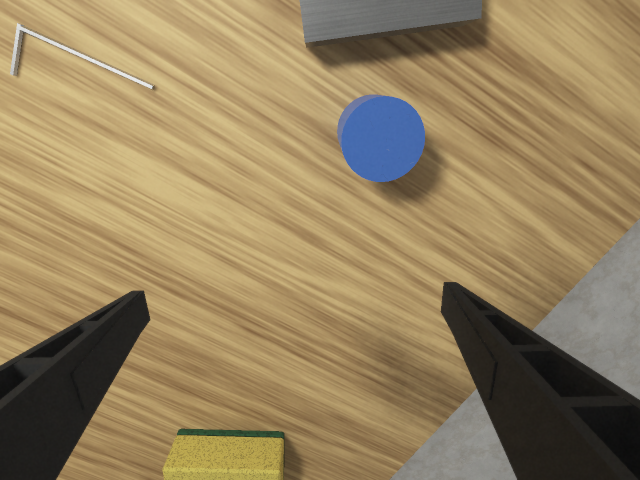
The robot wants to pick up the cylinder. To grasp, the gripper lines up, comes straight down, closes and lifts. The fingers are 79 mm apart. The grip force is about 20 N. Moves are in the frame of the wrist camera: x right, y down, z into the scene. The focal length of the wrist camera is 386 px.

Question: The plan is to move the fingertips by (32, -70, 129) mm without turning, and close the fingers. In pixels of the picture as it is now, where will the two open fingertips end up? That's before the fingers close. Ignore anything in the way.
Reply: (296, 152) and (427, 148)

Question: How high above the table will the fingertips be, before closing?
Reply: 26 mm

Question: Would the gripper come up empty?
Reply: No
